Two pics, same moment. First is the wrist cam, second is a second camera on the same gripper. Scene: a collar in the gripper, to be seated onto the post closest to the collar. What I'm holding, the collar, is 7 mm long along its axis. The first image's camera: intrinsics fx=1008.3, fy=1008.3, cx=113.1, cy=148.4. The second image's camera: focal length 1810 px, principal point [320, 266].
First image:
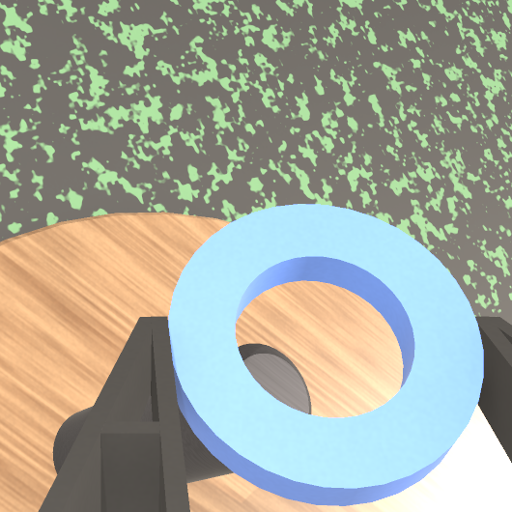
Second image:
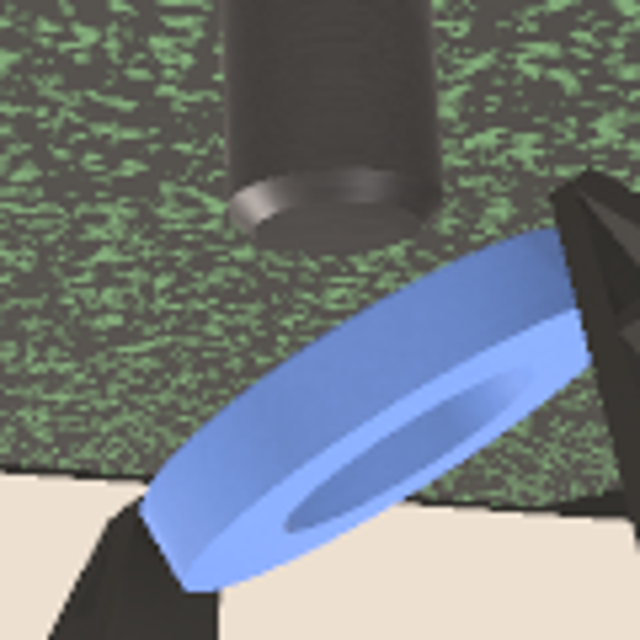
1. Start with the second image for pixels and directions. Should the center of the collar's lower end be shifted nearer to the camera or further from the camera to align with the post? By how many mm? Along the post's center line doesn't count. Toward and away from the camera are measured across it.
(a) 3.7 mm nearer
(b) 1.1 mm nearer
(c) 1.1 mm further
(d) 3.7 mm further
a
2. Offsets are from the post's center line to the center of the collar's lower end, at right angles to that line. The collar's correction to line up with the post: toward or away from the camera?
Toward
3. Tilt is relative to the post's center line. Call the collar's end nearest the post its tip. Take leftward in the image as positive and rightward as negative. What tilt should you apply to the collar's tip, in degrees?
-29°
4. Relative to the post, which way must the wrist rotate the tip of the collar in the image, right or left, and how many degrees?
Right, 29 degrees
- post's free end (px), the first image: [270, 399]
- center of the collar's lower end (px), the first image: [316, 355]
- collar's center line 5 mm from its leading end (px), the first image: [321, 339]
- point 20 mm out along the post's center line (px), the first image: [356, 372]
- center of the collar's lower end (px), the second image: [366, 378]
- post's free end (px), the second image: [337, 229]
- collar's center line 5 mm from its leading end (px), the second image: [399, 429]
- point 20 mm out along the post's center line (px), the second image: [348, 471]
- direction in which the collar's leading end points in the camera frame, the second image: [-0.52, -0.81, 0.27]
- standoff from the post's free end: 11.7 mm
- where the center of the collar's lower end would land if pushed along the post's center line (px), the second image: [359, 242]
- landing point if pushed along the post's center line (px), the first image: [269, 372]
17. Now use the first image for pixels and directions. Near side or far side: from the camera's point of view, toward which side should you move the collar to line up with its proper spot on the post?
Near side
